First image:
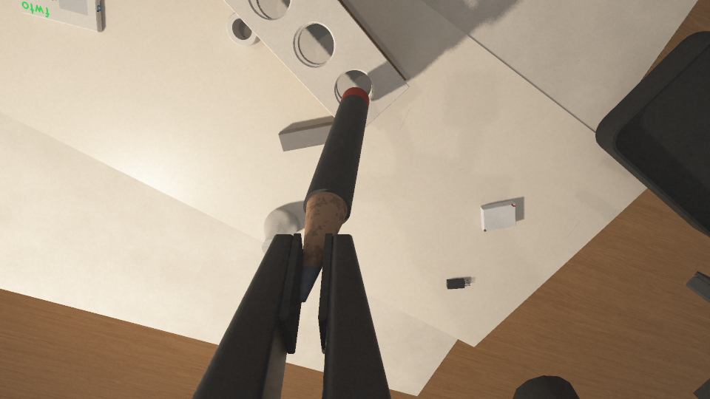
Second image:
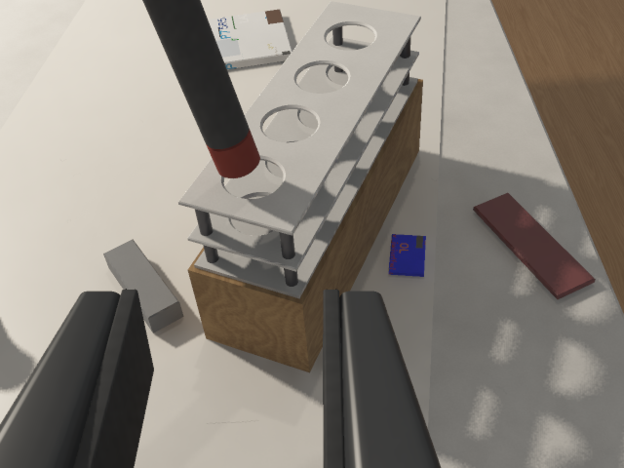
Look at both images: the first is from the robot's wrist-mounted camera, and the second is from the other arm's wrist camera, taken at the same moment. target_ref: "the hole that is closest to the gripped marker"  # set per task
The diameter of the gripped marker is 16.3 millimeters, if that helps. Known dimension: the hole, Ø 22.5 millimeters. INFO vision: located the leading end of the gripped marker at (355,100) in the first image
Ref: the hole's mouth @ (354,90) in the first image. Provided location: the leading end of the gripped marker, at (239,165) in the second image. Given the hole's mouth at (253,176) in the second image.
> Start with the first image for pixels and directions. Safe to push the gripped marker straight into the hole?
Not yet. Swing the gripped marker's tail end 6 deg to the right and 9 deg toward the top of the picture, pivoting on its leading end. Shift the gripped marker 4.7 mm toward the top of the picture. Then slide it straight in.
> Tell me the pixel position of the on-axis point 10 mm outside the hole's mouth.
(354,92)
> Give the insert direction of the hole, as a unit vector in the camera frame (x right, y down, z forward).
[0.00, -0.45, 0.89]
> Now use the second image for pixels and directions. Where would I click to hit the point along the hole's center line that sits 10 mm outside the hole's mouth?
(250,156)
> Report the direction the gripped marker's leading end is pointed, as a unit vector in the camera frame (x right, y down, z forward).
[0.24, 0.69, 0.69]
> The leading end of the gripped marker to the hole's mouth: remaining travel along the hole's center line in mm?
8.1 mm
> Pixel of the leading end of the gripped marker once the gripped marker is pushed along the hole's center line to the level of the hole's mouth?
(242,181)
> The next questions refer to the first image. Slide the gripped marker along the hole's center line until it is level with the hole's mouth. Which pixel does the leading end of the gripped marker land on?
(355,98)
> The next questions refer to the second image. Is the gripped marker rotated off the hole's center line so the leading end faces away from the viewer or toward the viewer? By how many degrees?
Toward, 3 deg
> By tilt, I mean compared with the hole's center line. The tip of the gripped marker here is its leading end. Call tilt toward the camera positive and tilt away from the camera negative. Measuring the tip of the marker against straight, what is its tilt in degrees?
+3°
